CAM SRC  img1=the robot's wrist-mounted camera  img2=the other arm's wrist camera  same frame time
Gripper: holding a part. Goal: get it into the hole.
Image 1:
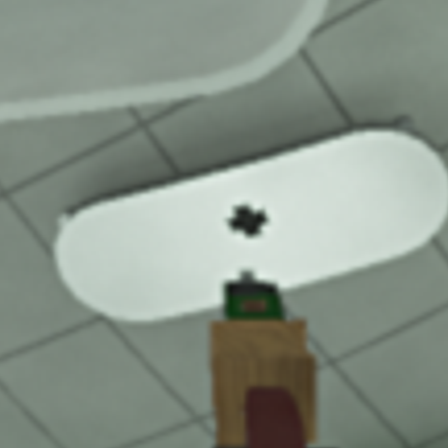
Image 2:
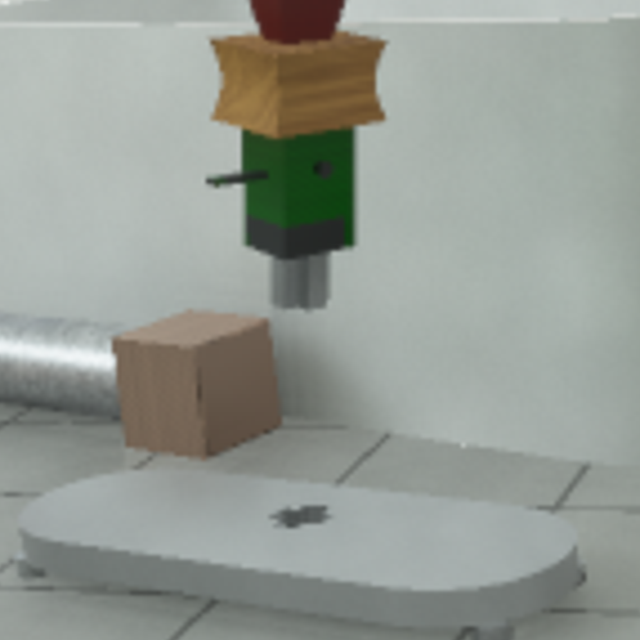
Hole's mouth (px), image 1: x=247, y=221
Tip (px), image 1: x=246, y=285
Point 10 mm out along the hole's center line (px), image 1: x=246, y=245
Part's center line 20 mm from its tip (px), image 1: x=256, y=346
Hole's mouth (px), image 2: x=301, y=516
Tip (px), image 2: x=300, y=303
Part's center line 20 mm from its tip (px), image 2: x=299, y=159
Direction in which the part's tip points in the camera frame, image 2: [-0.01, 0.94, 0.33]
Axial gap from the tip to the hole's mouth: 30.3 mm
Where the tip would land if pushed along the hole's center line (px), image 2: x=323, y=510
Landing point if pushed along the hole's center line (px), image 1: x=250, y=207

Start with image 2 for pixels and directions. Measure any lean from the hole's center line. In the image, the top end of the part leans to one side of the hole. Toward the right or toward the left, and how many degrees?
Toward the right, 5°

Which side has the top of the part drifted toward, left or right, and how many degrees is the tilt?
Right, 5°

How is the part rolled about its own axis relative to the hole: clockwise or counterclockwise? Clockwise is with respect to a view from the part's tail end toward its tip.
Clockwise

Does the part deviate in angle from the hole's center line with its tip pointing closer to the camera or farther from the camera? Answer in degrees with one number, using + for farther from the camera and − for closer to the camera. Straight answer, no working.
4

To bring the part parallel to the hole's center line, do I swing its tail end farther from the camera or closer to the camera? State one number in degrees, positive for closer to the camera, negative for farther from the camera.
-4

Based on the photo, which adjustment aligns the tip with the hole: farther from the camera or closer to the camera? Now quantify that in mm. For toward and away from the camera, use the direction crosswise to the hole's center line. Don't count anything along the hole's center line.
1.4 mm closer

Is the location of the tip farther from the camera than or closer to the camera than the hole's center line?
Farther
